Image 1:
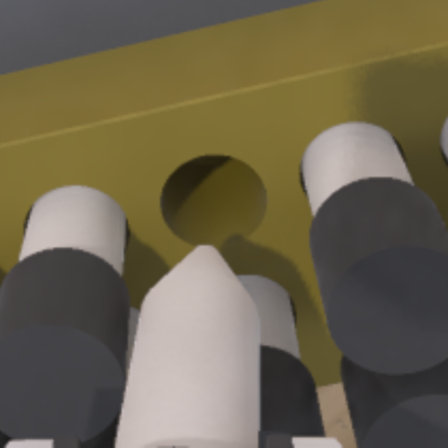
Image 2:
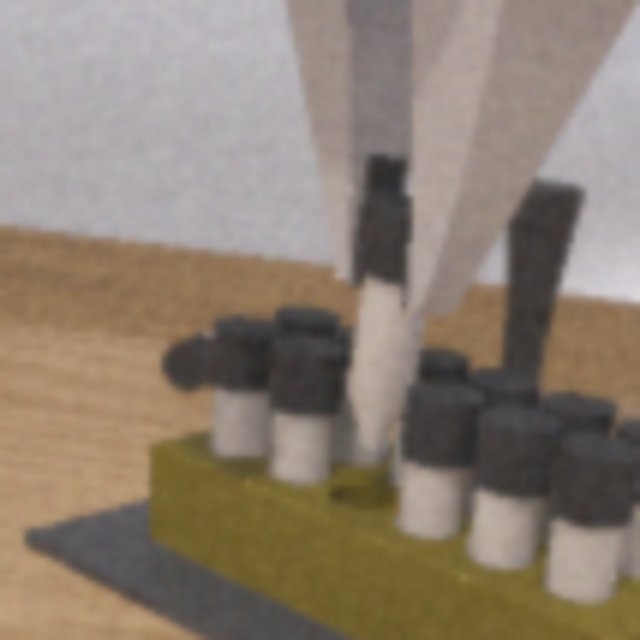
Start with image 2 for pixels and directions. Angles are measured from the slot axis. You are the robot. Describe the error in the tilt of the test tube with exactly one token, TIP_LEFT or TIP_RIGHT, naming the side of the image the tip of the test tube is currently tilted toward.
TIP_LEFT

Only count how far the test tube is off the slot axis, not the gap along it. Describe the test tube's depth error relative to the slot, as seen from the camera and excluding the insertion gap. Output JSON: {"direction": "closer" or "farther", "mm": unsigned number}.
{"direction": "closer", "mm": 1.2}

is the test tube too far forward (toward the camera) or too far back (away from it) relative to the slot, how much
too far forward, 1.2 mm

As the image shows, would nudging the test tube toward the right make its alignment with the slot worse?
Yes

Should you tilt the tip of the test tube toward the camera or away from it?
toward

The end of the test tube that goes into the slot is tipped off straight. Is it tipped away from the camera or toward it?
away

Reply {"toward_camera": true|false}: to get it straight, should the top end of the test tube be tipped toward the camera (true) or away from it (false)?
{"toward_camera": false}
